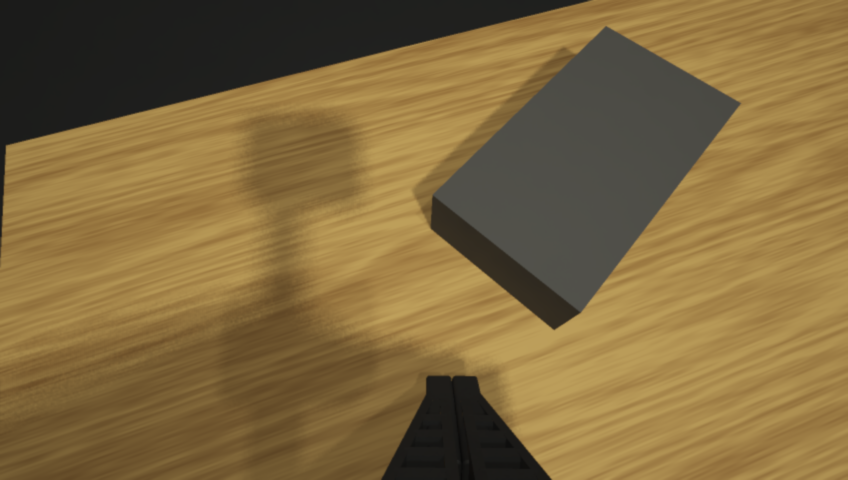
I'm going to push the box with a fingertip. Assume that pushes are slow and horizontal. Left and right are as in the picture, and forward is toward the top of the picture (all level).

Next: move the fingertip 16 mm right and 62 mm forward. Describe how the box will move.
It slides, and turns clockwise by about 10° (seen from above).

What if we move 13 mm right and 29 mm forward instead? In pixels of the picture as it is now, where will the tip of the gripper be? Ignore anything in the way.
[486, 299]
